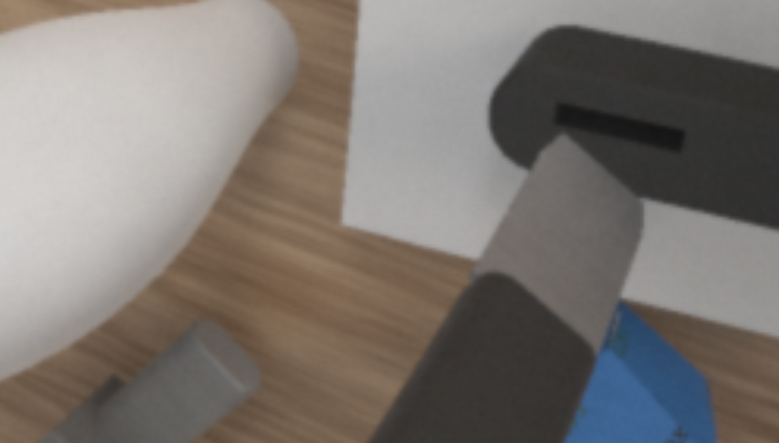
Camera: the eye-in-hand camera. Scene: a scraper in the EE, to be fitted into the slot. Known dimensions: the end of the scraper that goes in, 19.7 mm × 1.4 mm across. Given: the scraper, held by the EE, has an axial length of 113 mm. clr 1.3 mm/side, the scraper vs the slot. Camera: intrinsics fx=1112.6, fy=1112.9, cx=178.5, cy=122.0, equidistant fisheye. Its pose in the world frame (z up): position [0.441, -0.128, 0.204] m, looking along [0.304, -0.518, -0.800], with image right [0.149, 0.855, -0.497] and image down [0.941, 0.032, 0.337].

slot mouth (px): (618, 127)
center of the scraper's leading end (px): (602, 169)
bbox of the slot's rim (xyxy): [552, 101, 685, 153]
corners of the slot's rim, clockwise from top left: (555, 101), (685, 130), (681, 153), (552, 124)
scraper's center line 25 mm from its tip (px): (564, 254)
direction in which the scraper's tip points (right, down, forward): [0.52, -0.42, 0.75]
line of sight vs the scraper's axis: 30 degrees
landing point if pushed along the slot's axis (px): (616, 138)
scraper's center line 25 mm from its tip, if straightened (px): (571, 239)
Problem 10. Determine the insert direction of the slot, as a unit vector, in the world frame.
[0.00, 0.00, -1.00]
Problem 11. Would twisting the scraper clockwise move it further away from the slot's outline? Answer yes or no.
Yes
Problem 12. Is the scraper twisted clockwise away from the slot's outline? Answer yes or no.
Yes
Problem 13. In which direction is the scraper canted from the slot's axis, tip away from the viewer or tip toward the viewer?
toward
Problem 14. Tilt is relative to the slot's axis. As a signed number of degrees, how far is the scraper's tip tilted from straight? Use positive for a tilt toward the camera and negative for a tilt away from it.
+6°
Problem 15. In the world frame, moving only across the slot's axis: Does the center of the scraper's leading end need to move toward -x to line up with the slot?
yes
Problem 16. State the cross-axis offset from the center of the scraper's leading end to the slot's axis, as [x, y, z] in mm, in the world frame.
[-2.0, 0.4, 0.0]
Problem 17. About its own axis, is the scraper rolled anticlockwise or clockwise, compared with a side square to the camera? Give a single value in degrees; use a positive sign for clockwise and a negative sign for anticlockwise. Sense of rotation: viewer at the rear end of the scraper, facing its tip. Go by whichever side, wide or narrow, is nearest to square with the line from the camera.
18
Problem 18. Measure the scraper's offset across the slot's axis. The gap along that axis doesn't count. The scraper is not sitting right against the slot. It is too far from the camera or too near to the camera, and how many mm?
Too far from the camera, by 2.0 mm.
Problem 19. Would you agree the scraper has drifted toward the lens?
No
